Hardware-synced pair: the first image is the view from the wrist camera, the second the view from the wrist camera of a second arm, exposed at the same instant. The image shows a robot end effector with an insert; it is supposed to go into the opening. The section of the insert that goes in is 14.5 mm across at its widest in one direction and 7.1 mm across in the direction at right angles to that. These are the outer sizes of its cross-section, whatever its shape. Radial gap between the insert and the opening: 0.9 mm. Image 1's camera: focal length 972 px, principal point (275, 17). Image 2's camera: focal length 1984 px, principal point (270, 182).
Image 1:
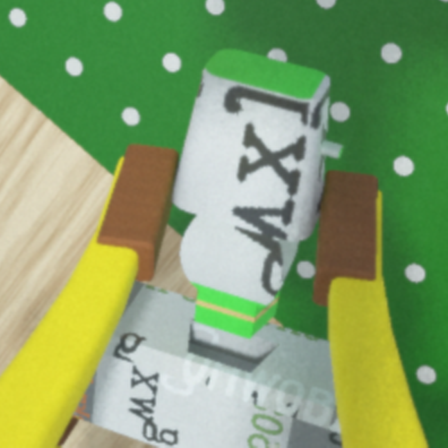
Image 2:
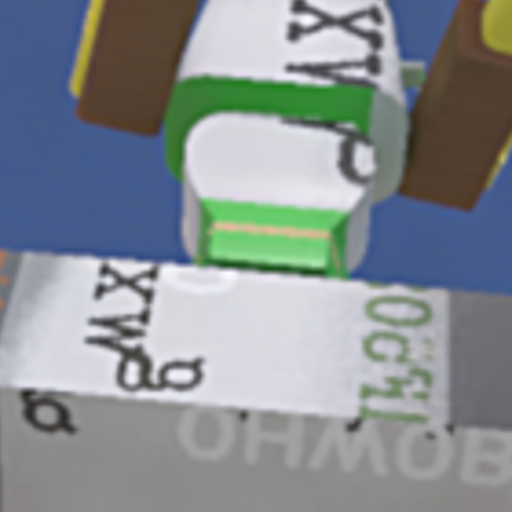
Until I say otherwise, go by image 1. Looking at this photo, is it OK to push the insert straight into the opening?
Yes. It's lined up and straight, so push it straight in.
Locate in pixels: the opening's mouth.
(227, 346)
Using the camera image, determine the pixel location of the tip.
(228, 318)
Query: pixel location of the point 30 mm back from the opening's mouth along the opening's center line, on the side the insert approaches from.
(250, 201)
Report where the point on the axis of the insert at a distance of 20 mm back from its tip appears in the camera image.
(244, 221)
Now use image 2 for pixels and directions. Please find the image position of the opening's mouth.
(266, 334)
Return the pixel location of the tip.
(265, 292)
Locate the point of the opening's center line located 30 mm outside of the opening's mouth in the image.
(290, 137)
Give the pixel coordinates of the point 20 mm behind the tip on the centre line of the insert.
(281, 162)
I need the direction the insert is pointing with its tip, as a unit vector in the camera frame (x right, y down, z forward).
[-0.08, 0.58, -0.81]
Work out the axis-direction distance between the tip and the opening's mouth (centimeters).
0.58
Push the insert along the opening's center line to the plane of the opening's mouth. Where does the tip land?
(260, 335)
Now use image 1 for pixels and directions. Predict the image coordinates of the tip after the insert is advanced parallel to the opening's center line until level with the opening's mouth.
(224, 344)
